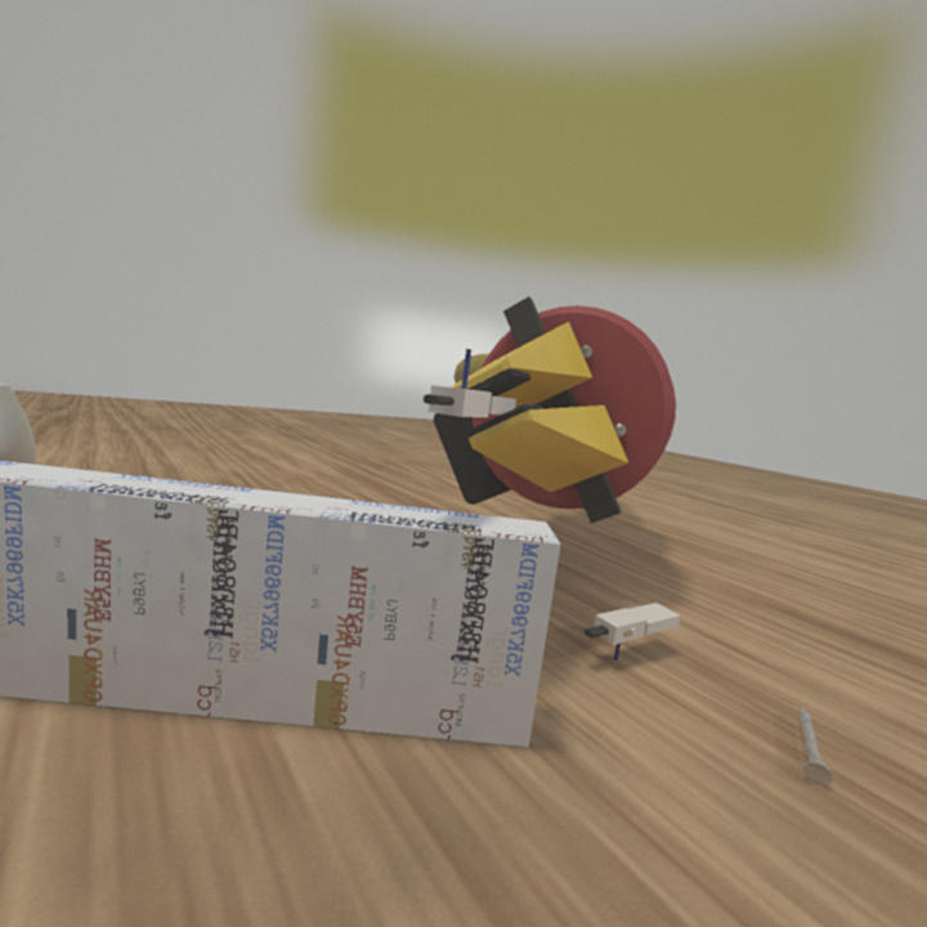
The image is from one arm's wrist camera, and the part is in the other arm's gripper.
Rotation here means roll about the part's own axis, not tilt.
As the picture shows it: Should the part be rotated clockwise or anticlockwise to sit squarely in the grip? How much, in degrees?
Anticlockwise, 31°
